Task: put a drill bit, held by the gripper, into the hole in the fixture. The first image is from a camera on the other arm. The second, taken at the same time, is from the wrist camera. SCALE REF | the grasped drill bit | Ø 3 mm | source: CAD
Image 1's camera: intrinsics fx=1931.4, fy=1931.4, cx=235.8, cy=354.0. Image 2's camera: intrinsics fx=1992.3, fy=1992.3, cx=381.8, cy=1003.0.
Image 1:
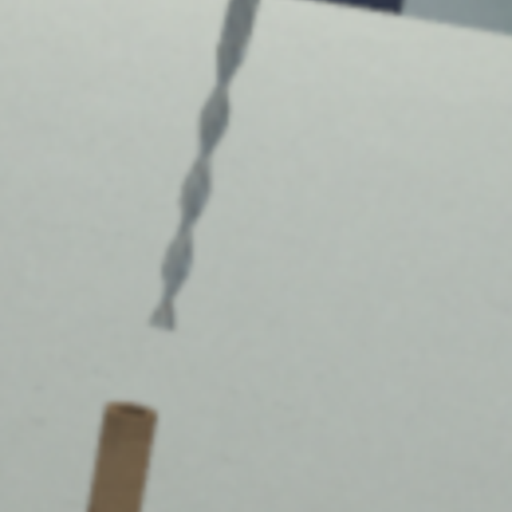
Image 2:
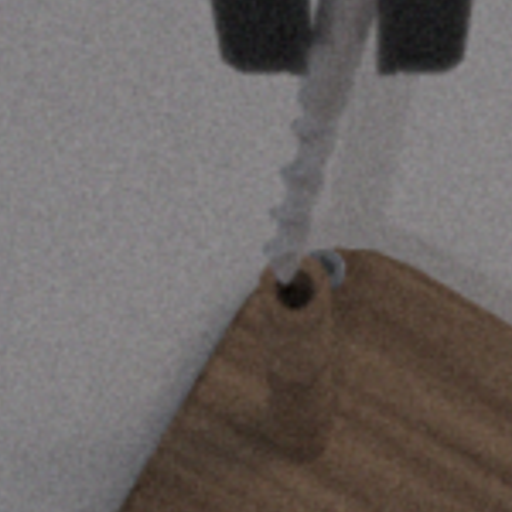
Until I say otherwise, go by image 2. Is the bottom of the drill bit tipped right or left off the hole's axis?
left
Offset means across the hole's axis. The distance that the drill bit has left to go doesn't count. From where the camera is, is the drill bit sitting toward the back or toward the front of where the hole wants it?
front
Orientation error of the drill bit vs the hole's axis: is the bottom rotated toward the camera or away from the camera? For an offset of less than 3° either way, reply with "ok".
away
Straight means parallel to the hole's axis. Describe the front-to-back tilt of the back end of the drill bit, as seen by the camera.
Leaning toward the camera
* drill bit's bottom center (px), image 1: (160, 327)
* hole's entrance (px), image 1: (131, 410)
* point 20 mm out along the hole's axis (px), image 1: (162, 227)
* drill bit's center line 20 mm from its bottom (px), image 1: (208, 140)
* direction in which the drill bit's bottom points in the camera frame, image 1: [-0.25, 0.95, 0.16]
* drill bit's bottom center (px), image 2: (279, 263)
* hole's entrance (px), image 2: (294, 289)
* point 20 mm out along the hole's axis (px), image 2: (290, 180)
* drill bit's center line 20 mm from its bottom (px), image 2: (305, 161)
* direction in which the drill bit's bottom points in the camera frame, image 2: [-0.14, -0.04, 0.99]
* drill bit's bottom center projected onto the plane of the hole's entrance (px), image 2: (282, 311)
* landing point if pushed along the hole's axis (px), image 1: (145, 416)
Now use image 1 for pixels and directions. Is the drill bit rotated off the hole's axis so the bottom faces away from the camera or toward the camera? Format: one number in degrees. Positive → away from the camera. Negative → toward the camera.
-5
